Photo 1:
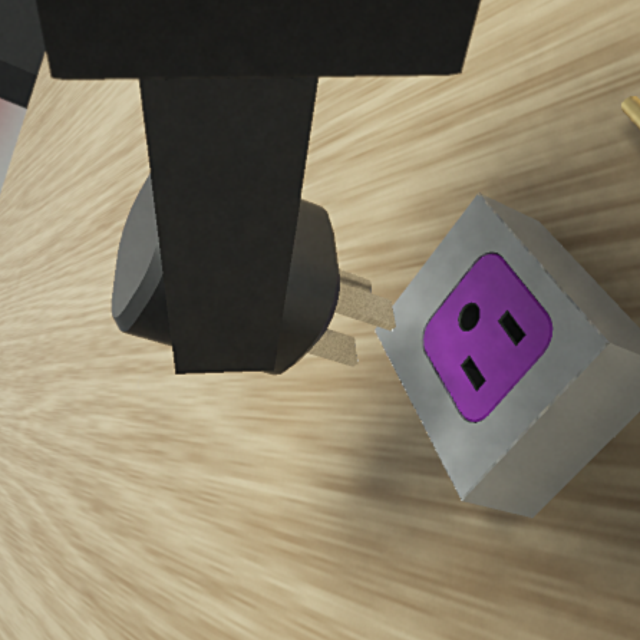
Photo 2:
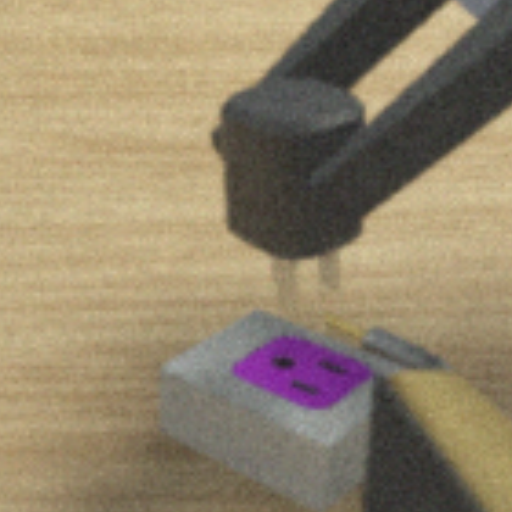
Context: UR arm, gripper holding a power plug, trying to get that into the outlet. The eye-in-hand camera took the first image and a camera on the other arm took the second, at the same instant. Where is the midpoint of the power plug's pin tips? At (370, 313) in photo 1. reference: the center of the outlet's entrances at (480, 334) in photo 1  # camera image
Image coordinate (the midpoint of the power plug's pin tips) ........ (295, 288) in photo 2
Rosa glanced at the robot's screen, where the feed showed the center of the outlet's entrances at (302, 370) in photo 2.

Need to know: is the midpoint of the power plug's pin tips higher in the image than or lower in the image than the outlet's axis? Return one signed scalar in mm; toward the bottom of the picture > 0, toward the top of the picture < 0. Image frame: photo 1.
3.7

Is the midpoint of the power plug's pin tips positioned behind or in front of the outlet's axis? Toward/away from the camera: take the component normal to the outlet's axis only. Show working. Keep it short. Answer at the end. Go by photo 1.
Photo 1: leading end at (370, 313), outlet at (480, 334)
Photo 2: leading end at (295, 288), outlet at (302, 370)
Let g be the gap along the axis, d the offset away from photo 1's camera, and s the offset downward in photo 1
s ≈ 3.7 mm
In photo 1 it looks 20.9 mm out along the axis: 0.74 g + 0.67 d - 0.01 s = 20.9
In photo 2 it looks -3.3 mm across the axis (right is positive): -1.0 d - 0.09 s = -3.3
Solving: g = 25.6 mm, d = 3.0 mm
=> Behind

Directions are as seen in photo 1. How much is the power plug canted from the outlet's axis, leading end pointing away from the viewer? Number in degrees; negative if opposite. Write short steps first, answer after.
If it were straight, the power plug would be seen about 55° from end-on
It's seen about 60° from end-on
Its rear end leans 60 - 55 = 5° away from the viewer, so its leading end points toward the viewer
=> -5

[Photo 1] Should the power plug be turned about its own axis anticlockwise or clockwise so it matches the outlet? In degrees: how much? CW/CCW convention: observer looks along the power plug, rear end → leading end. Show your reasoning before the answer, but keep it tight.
Across its leading end, its midline runs from (350, 333) to (391, 292)
Matched to the outlet, that would run from (352, 340) to (389, 286)
So it's rolled about 15° clockwise
=> 15° anticlockwise

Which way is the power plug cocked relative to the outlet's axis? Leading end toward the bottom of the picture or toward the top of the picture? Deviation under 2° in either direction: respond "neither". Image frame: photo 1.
neither

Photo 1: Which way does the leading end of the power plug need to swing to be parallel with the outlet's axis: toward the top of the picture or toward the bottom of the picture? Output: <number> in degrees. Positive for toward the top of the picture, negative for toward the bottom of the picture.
-1

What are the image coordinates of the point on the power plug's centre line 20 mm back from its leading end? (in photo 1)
(281, 284)

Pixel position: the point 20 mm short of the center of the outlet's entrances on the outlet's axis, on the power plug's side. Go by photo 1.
(407, 307)

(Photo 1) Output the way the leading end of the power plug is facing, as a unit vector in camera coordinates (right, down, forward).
[0.88, 0.30, 0.36]

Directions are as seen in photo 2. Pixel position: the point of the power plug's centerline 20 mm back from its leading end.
(293, 214)

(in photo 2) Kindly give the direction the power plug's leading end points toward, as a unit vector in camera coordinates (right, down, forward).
[0.11, 0.86, 0.50]

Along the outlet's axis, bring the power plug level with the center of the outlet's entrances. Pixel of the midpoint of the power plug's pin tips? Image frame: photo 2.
(288, 376)

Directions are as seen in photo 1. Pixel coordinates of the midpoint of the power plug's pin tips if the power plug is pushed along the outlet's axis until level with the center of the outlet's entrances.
(465, 347)

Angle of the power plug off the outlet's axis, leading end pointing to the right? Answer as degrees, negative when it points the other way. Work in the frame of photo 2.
5

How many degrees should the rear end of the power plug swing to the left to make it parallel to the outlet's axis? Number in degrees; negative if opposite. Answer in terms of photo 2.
-5
